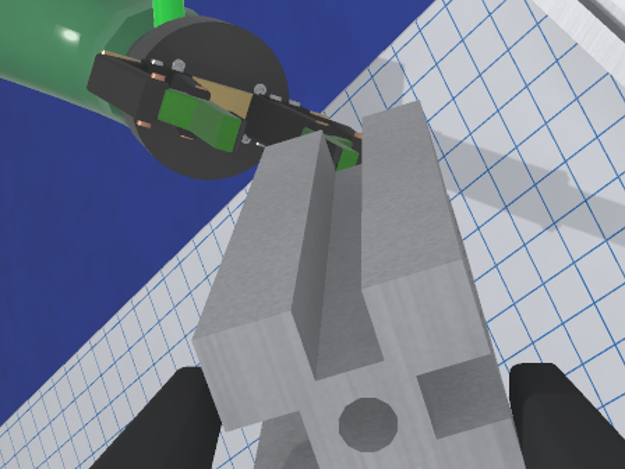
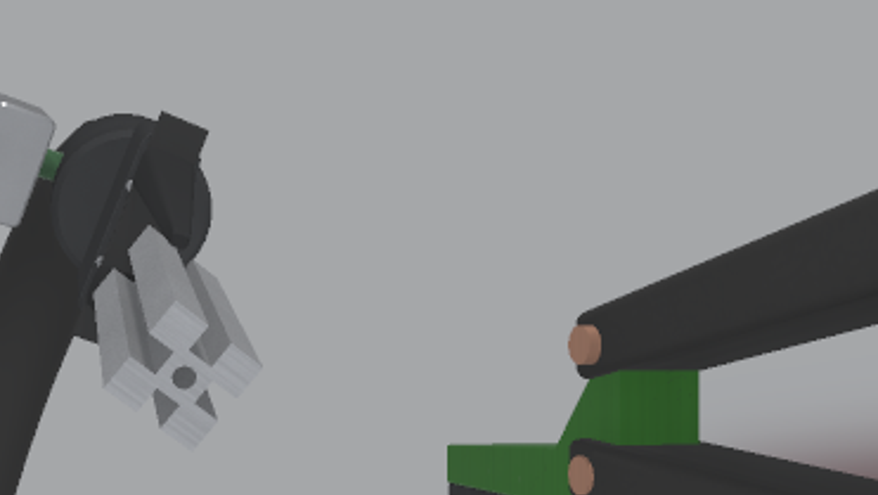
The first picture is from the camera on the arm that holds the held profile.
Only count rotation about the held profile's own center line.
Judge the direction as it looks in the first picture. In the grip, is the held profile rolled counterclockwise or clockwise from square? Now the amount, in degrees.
Counterclockwise, 17°
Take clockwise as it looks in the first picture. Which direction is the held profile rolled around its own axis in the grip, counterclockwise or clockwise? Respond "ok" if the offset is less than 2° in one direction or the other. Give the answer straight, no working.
Counterclockwise
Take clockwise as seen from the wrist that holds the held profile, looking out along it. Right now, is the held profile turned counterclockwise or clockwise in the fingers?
Counterclockwise
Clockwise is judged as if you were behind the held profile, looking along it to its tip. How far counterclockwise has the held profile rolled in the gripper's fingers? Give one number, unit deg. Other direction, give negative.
17
